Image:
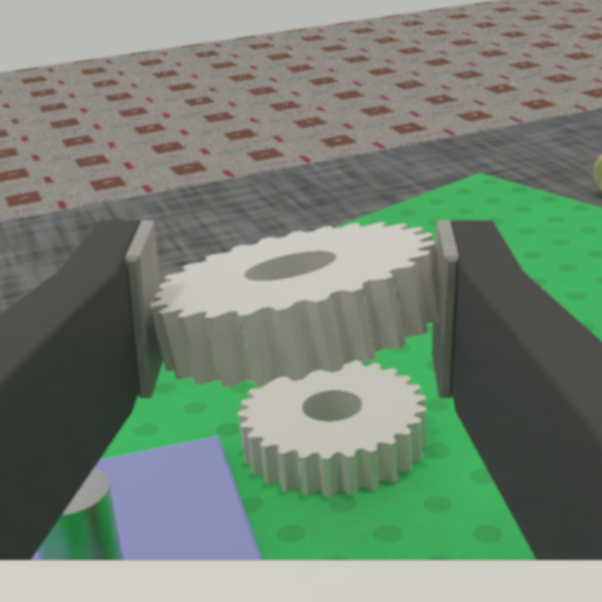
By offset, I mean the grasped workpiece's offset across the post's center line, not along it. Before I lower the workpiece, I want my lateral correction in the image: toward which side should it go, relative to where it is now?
The left.
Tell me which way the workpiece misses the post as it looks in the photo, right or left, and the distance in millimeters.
Right, 40 millimeters
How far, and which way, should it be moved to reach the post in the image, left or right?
40 mm left
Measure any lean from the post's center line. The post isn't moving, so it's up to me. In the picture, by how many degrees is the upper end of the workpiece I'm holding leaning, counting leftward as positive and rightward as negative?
6°
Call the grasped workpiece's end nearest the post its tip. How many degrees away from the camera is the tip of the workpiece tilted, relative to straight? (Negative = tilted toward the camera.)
-10°
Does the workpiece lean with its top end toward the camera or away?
away
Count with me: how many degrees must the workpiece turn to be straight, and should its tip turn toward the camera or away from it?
10 degrees, away from the camera.
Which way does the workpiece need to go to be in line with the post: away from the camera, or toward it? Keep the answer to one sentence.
It needs to go toward the camera.
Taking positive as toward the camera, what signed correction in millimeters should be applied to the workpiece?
+2 mm
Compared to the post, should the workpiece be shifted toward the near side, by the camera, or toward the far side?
Toward the near side, 2 mm.
